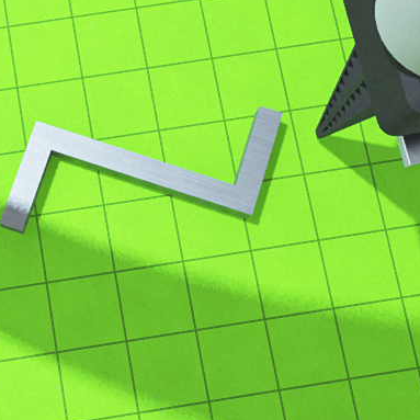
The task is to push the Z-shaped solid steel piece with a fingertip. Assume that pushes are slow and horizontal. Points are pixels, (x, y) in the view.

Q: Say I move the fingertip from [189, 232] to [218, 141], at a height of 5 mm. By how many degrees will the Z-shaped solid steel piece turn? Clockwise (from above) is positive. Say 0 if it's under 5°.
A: -23
